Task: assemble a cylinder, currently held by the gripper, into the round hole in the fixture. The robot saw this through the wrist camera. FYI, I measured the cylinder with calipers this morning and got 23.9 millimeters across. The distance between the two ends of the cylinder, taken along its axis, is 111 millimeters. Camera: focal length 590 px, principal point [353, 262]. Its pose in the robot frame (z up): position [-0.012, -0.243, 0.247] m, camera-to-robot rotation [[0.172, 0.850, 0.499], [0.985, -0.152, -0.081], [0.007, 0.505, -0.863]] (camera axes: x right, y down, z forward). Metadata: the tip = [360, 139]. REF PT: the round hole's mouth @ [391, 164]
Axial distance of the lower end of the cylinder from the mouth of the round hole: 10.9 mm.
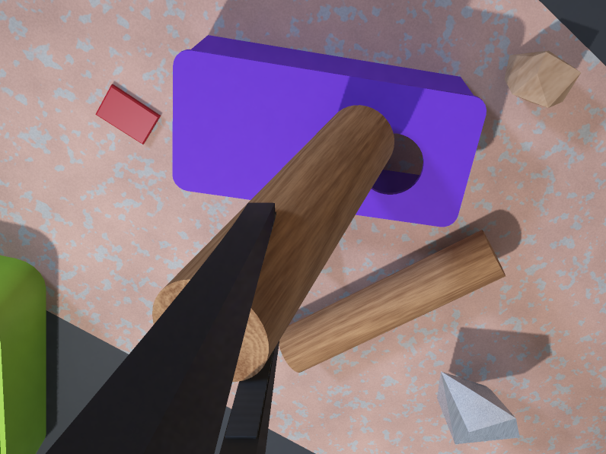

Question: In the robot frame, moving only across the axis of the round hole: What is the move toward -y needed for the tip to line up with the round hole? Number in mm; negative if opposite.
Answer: -9.3

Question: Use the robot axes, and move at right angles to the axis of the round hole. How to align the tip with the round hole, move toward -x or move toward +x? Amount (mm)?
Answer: +x, 15.2 mm

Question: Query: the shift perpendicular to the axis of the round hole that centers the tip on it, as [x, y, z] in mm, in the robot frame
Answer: [15.2, 9.3, 0.0]

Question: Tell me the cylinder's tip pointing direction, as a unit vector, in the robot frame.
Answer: [0.03, 0.27, -0.96]

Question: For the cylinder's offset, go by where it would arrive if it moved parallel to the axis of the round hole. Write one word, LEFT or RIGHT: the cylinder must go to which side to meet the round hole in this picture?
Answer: RIGHT

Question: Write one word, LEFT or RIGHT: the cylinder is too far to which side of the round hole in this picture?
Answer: LEFT

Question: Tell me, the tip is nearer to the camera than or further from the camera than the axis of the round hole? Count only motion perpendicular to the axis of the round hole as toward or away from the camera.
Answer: nearer

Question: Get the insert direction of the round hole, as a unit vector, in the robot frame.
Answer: [0.00, 0.00, -1.00]

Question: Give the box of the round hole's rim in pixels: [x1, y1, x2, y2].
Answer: [358, 133, 423, 194]

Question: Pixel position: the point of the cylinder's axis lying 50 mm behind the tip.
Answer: [313, 199]

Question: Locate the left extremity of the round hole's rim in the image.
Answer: [359, 168]

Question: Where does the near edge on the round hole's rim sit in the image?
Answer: [387, 133]

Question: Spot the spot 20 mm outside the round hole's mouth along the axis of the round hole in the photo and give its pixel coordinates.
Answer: [394, 186]

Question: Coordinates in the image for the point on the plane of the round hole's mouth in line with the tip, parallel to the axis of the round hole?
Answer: [359, 129]

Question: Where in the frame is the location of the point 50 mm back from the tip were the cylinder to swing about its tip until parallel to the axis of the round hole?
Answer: [363, 199]
